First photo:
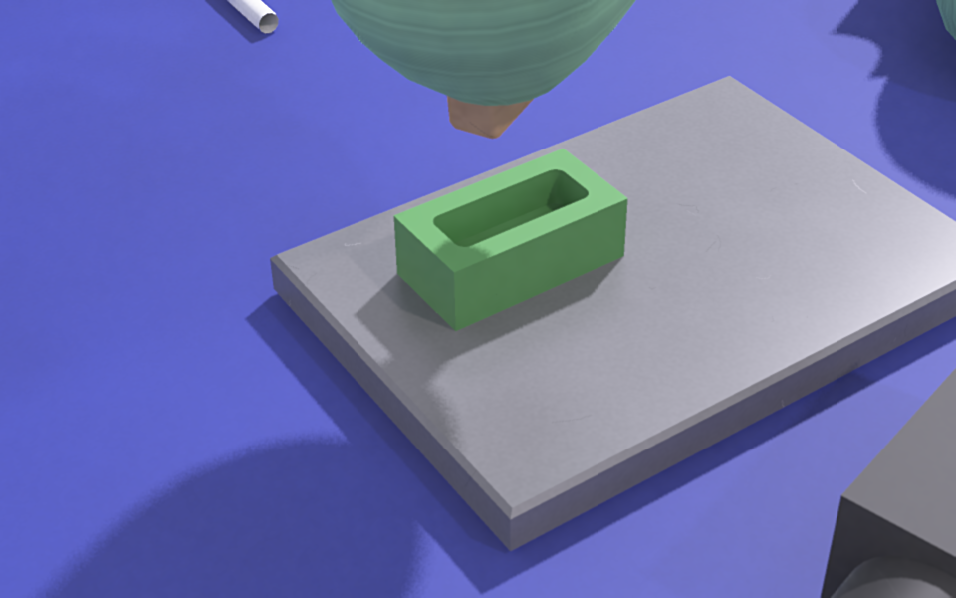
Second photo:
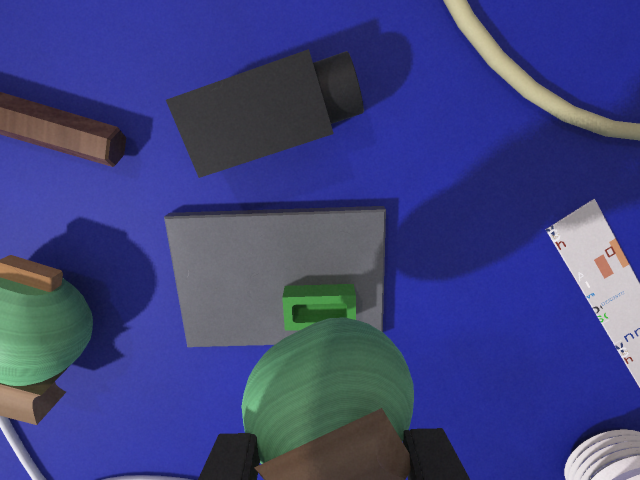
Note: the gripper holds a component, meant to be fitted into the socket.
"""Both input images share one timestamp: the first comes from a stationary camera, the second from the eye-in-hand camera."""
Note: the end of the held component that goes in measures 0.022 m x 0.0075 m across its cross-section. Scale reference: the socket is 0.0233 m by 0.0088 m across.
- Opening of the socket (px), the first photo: (511, 207)
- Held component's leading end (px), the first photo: (511, 92)
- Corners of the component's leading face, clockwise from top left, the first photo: (525, 48), (569, 59), (496, 140), (450, 127)
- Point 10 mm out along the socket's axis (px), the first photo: (511, 150)
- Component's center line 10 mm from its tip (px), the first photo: (507, 30)
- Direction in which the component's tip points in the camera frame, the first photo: [0.07, 0.74, 0.67]
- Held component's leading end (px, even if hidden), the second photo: (319, 340)
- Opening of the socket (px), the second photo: (319, 313)
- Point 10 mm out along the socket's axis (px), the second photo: (319, 326)
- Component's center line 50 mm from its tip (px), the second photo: (335, 457)
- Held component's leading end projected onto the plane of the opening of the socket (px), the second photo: (320, 313)
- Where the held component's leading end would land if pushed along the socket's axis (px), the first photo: (511, 207)
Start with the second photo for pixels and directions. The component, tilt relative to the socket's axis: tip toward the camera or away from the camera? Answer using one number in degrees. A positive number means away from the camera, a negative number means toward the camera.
0.3
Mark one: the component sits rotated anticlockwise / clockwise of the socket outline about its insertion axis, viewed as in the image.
anticlockwise
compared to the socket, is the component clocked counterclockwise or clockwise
counterclockwise
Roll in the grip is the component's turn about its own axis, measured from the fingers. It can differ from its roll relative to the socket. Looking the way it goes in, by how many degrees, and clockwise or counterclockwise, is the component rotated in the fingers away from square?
It's rotated 25.7° counterclockwise away from square.
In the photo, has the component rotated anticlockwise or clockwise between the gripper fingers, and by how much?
It has rotated 25.7° anticlockwise between the fingers.
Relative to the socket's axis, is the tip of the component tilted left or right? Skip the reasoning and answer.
Left
